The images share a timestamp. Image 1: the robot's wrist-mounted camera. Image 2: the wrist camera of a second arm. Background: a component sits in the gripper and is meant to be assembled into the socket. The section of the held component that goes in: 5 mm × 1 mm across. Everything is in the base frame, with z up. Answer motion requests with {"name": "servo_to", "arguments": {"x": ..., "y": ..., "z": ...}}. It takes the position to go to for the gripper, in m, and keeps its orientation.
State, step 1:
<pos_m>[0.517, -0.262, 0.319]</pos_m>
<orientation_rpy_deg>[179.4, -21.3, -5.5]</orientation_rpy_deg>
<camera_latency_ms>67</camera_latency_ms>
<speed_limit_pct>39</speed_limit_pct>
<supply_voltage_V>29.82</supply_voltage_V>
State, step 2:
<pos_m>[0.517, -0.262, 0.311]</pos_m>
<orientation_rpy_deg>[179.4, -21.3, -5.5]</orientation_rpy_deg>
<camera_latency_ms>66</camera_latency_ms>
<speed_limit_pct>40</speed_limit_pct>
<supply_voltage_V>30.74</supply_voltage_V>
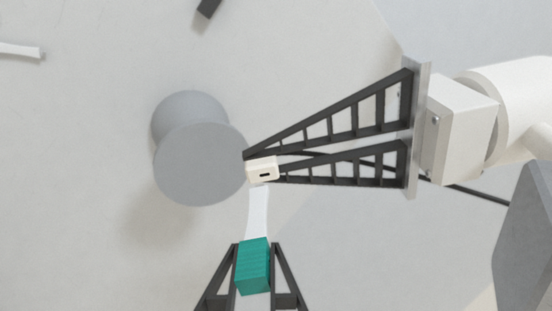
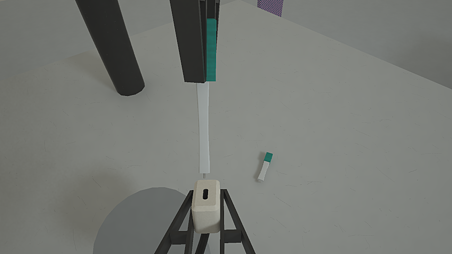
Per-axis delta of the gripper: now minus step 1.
[0.000, 0.000, -0.008]
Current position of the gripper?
[0.517, -0.262, 0.311]
